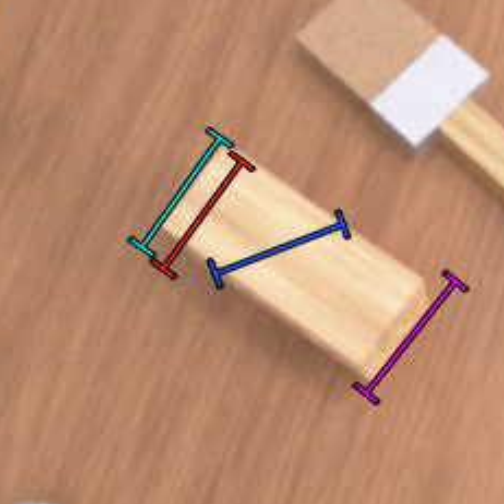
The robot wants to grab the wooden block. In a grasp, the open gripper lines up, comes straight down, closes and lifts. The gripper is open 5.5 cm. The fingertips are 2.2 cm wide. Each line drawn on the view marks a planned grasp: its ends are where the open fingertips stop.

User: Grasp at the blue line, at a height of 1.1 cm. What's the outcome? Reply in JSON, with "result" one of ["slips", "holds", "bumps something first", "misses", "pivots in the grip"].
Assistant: {"result": "bumps something first"}
